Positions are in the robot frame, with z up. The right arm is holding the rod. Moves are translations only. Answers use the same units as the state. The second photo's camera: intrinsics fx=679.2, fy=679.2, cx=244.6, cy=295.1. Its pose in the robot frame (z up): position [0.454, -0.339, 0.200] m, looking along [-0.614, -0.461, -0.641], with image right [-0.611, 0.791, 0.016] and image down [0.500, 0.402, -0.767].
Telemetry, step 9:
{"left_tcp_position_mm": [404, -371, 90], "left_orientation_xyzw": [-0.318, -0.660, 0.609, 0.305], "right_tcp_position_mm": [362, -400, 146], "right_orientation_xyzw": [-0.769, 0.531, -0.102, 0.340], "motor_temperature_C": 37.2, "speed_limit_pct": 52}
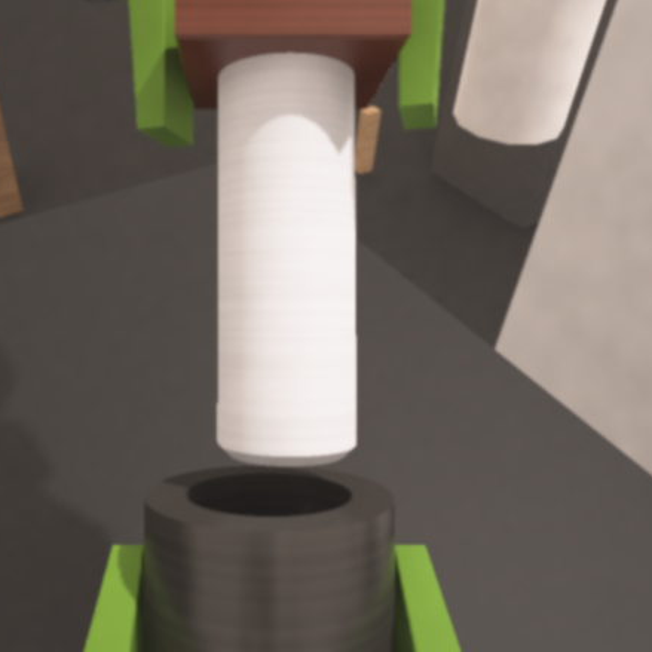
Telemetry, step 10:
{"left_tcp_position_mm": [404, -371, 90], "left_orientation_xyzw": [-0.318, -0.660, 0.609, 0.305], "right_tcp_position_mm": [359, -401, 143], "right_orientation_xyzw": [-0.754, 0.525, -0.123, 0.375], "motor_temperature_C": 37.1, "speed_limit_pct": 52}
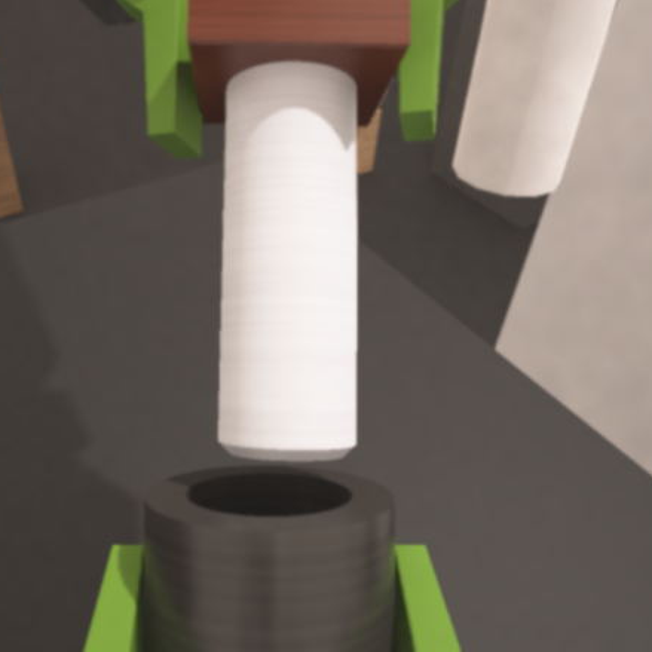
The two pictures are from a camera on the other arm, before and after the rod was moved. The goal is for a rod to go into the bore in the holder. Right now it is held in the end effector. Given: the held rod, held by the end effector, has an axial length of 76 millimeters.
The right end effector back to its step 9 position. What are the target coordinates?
[362, -400, 146]
